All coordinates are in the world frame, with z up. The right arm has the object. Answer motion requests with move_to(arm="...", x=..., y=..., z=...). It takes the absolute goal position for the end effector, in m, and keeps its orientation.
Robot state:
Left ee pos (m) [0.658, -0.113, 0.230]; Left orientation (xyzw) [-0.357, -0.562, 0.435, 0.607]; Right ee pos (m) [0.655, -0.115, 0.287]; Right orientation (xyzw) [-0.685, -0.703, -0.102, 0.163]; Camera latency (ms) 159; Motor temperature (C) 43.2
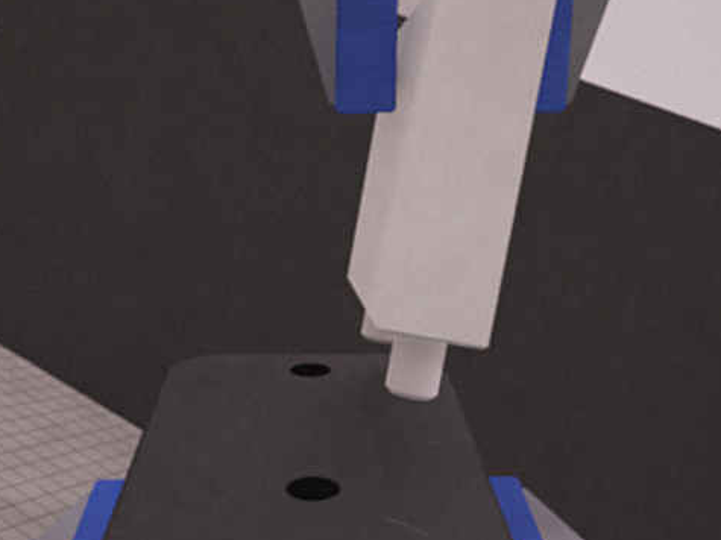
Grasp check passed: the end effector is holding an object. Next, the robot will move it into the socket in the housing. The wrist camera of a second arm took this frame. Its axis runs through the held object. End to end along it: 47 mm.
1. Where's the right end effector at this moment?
[0.655, -0.115, 0.287]
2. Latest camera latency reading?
159 ms
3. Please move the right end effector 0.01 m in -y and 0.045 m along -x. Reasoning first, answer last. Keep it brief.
Now at [0.655, -0.115, 0.287]
Move by [-0.045, -0.010, 0.000]
x: 0.655 - 0.045 = 0.610
y: -0.115 - 0.010 = -0.125
z: 0.287 + 0.000 = 0.287
Final answer: move_to(arm="right", x=0.610, y=-0.125, z=0.287)
